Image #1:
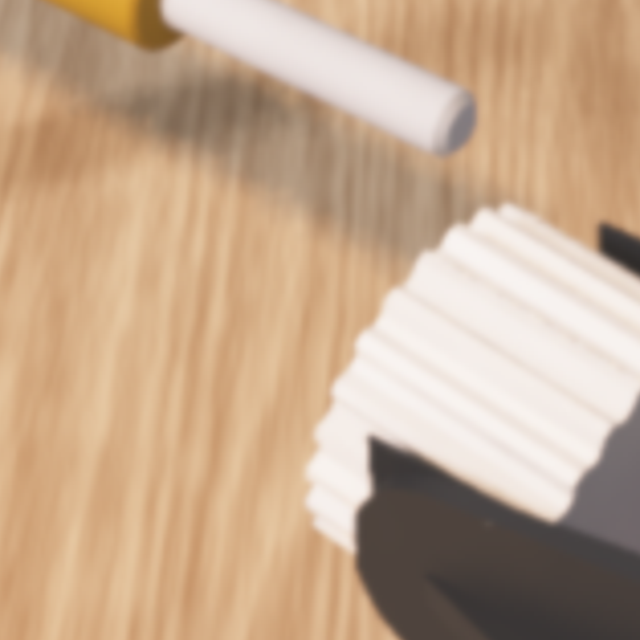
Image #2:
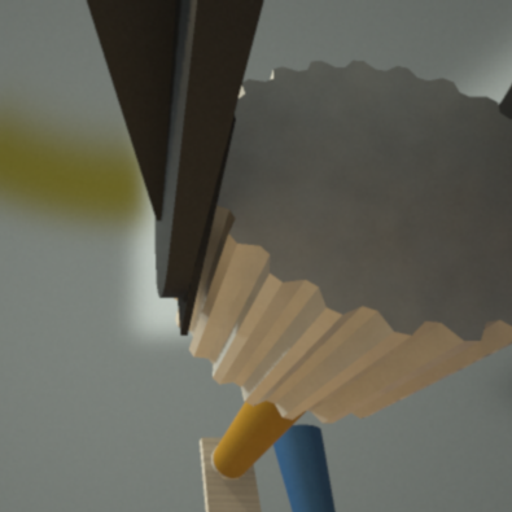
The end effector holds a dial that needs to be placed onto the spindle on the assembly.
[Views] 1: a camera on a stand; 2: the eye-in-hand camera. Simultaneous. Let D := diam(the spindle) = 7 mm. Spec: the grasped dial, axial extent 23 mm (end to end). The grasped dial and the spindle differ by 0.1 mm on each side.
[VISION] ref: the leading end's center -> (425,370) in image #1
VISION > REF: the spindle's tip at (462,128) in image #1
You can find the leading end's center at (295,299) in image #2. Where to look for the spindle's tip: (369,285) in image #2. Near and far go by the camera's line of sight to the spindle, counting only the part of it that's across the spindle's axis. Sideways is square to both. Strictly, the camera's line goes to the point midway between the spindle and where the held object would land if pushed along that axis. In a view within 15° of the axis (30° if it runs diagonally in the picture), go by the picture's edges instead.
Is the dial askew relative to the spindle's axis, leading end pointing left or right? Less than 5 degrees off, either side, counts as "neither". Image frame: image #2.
neither
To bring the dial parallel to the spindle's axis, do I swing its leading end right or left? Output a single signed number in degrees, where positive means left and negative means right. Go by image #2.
-4
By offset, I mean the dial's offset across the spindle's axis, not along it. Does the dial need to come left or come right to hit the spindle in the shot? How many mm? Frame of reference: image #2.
Right, 8 mm
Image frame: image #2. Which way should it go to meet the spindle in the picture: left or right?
Right
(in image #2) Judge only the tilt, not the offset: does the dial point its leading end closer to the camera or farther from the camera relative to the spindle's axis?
farther
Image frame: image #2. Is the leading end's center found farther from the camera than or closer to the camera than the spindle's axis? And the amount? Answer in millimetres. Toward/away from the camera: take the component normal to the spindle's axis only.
closer, 21 mm
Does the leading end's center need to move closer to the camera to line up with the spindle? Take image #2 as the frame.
no
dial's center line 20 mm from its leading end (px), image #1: (606,487)
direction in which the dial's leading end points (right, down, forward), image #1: [-0.76, -0.42, 0.50]
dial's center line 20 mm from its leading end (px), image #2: (373,190)
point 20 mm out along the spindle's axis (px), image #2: (443,190)
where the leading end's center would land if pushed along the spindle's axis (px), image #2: (272,337)
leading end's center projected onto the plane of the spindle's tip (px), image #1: (338,323)
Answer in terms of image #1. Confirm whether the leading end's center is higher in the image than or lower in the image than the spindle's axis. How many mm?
lower, 22 mm
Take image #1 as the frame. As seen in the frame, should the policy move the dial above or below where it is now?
Above
